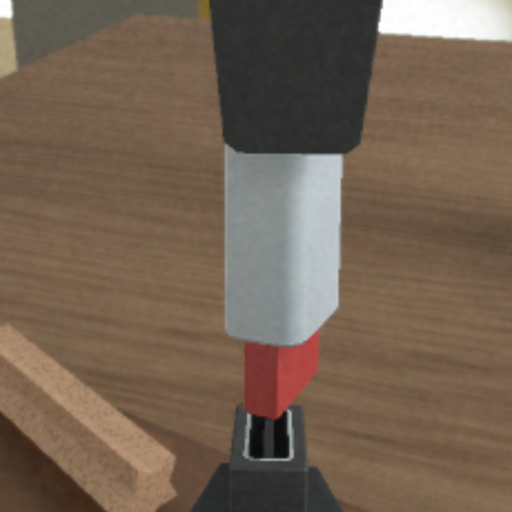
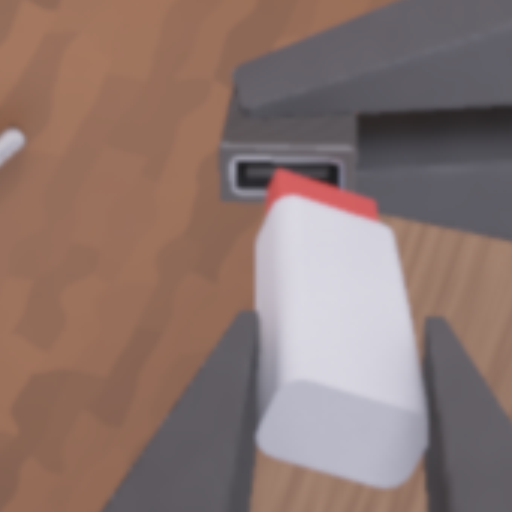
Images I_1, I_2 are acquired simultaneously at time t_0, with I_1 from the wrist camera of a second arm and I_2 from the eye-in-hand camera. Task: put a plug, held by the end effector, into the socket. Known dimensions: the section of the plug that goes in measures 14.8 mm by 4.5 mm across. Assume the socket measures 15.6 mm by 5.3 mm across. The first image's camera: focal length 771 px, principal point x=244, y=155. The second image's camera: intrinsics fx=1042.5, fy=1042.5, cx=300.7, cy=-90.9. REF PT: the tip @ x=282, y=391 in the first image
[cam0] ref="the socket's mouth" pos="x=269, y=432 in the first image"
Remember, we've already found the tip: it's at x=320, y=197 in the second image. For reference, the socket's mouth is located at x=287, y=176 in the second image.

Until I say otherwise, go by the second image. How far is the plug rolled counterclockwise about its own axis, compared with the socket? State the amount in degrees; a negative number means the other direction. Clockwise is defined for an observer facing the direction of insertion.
-22
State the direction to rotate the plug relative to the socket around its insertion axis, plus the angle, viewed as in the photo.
counterclockwise, 22°
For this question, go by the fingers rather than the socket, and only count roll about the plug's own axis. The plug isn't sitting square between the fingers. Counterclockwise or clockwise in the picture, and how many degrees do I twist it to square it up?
Counterclockwise, 22°
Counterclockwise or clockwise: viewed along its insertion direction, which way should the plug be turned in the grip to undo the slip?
It should be turned counterclockwise in the grip.
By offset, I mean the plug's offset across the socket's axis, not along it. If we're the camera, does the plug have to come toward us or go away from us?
away from us
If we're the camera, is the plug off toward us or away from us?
toward us
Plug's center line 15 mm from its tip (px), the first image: x=284, y=279
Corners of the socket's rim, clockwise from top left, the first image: x=251, y=408, x=287, y=409, x=289, y=459, x=247, y=458
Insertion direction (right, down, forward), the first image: [-0.01, 1.00, 0.07]
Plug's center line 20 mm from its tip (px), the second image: x=330, y=293
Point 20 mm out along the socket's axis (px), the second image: x=277, y=262
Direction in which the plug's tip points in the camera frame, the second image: [-0.04, -0.32, 0.95]
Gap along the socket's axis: 7.8 mm
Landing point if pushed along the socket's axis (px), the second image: x=322, y=167
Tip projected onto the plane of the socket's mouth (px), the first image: x=281, y=450
